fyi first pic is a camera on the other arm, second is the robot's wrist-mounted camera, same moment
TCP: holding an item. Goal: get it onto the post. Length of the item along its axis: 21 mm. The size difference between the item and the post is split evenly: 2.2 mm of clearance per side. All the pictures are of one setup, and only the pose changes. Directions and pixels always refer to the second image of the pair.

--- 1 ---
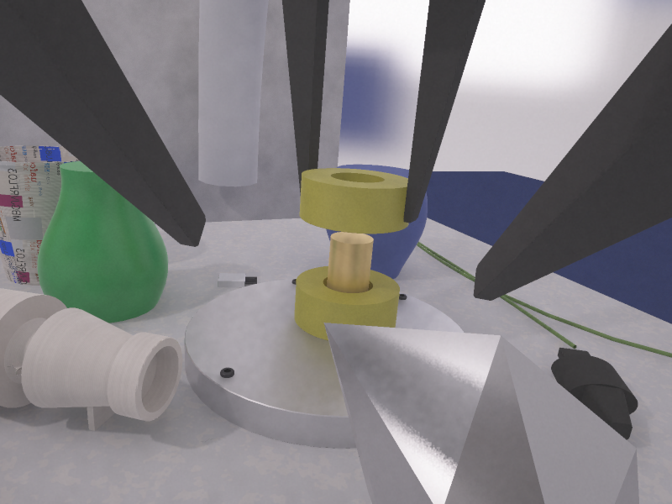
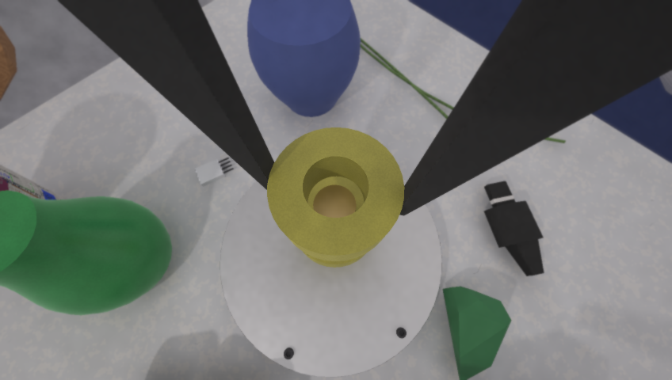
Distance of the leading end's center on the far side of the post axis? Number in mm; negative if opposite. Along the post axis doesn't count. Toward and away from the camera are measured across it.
-2.0
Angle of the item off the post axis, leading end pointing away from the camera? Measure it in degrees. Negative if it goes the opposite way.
0
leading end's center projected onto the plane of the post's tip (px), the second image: x=335, y=208

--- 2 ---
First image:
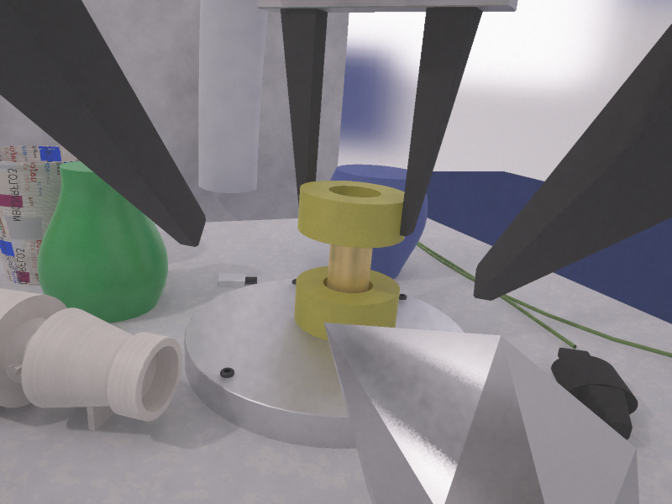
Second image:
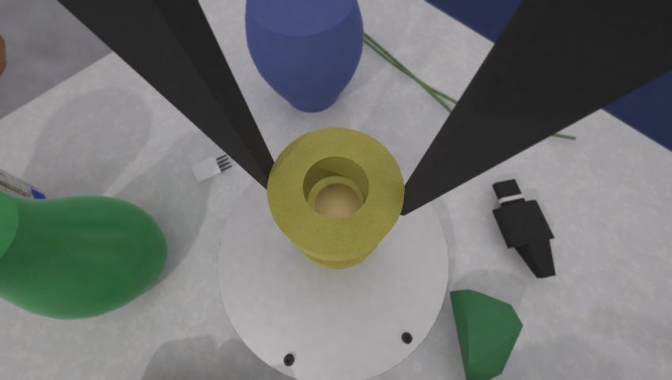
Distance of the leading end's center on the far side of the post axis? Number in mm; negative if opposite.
+0.1
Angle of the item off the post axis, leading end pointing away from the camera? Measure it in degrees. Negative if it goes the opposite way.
0
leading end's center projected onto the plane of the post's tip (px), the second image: x=335, y=203
